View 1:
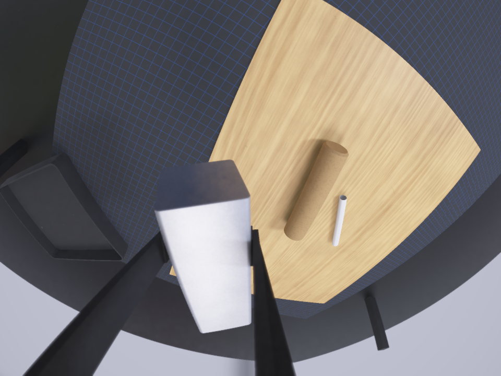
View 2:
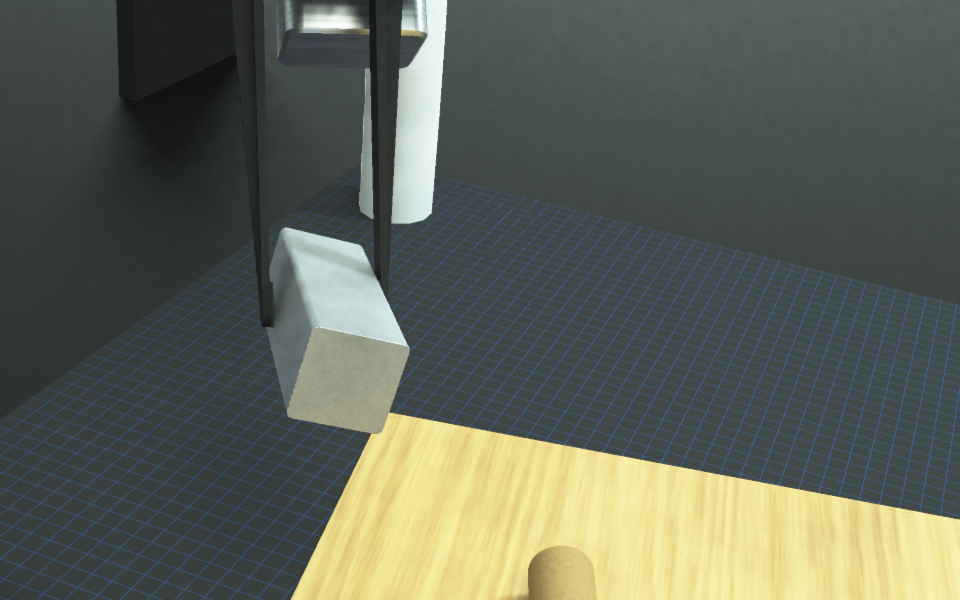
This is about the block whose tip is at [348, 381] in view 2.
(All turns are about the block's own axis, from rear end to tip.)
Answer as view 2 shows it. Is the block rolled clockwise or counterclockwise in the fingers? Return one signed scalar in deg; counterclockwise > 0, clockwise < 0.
-15
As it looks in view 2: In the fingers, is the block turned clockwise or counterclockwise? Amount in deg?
clockwise, 15°
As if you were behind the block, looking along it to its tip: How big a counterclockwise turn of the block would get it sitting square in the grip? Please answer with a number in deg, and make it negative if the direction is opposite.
-15
